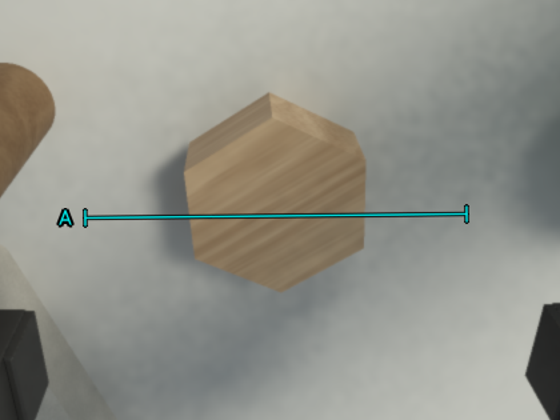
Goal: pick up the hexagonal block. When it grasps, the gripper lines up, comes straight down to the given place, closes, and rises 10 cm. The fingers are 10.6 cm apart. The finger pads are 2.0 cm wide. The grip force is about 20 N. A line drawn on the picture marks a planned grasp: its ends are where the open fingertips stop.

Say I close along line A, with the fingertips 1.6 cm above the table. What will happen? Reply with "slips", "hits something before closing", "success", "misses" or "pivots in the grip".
success
